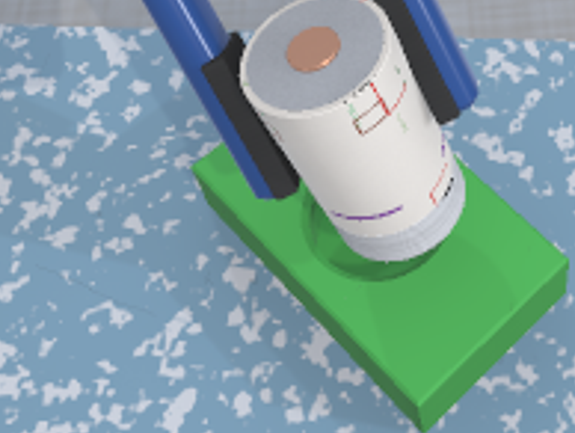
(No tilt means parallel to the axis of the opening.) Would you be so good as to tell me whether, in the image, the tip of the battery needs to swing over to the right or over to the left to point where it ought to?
It needs to swing 11.5° over to the left.
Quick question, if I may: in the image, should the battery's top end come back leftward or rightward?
It should come back 11.5° rightward.
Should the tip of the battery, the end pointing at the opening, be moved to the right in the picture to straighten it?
No
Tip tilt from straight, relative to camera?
7.9° toward the camera.
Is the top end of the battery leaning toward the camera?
No
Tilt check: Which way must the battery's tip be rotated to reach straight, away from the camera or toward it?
The tip must be rotated 7.9° away from the camera.
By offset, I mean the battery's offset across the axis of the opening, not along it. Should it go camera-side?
No.
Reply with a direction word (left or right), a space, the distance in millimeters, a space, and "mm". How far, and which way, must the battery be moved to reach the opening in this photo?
left 6.3 mm
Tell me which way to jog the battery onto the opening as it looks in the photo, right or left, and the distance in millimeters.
Left, 6.3 millimeters
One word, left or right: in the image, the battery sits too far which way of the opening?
right
